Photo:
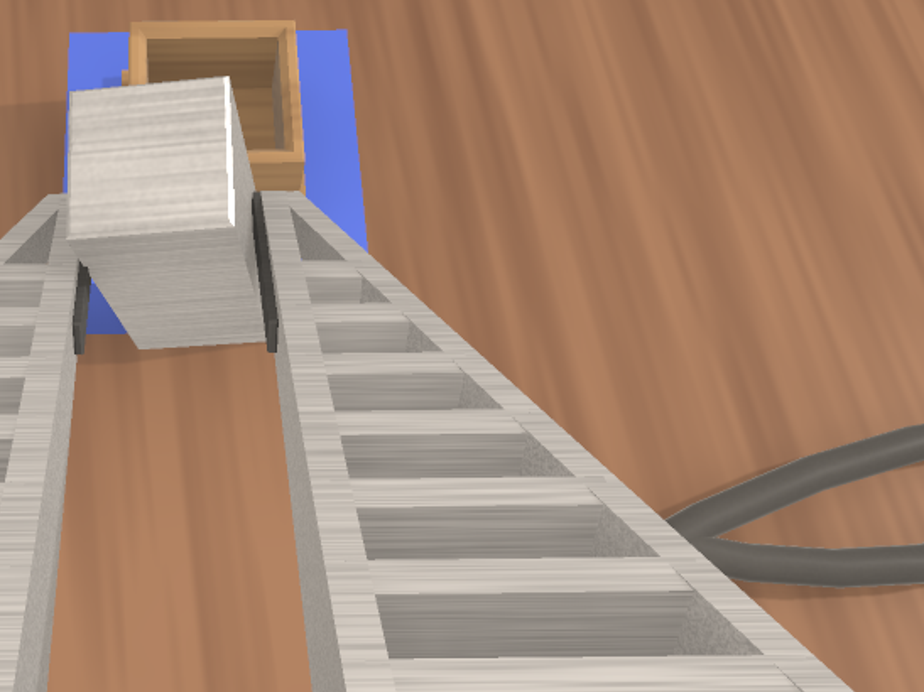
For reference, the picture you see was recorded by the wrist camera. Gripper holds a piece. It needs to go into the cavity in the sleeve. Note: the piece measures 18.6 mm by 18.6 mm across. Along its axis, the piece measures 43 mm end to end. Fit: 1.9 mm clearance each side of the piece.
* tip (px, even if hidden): (202, 285)
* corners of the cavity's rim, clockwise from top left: (146, 34), (278, 32), (285, 145), (146, 146)
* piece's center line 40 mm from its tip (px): (153, 166)
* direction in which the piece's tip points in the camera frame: [0.16, 0.36, 0.92]
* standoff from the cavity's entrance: 6.1 mm
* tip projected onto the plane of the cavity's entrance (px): (201, 302)
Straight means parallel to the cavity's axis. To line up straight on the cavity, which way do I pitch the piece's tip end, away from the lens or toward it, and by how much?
Toward the lens, 6°
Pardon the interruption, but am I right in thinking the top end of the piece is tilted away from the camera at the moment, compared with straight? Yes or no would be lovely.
No
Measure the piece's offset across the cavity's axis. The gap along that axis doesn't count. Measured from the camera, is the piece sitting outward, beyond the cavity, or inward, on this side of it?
Inward
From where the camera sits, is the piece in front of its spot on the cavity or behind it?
in front
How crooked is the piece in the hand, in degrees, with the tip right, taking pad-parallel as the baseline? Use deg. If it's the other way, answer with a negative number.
9
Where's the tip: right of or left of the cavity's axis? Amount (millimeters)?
left, 0.6 mm
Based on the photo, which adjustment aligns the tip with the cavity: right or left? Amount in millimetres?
right, 0.6 mm
